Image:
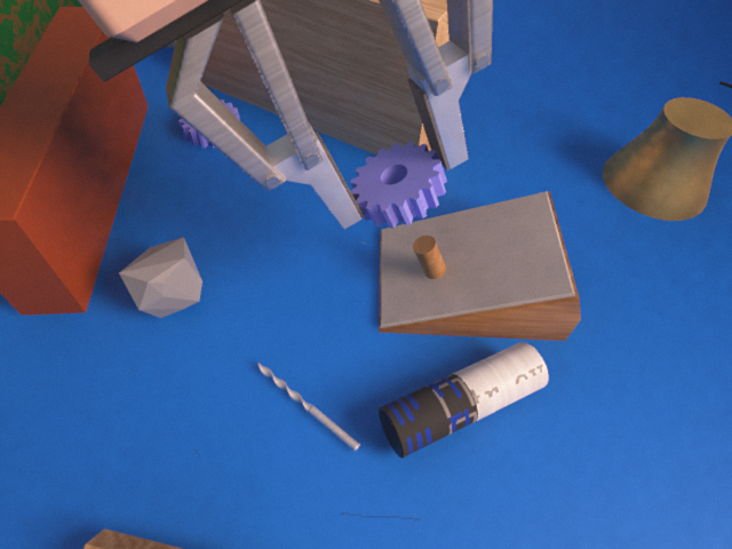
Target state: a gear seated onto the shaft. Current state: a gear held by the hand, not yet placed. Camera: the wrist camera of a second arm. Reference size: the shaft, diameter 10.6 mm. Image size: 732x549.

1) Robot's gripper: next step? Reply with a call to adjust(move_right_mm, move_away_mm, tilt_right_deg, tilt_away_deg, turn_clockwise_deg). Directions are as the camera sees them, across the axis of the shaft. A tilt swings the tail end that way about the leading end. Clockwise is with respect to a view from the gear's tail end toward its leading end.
adjust(0.0, -0.1, 0, 0, 0)
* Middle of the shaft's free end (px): (424, 244)
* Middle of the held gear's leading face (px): (401, 192)
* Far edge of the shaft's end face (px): (420, 236)
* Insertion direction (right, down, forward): [0.35, 0.57, 0.74]
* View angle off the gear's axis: 48°
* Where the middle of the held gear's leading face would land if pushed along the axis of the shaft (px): (424, 244)
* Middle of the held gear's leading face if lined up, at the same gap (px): (401, 192)
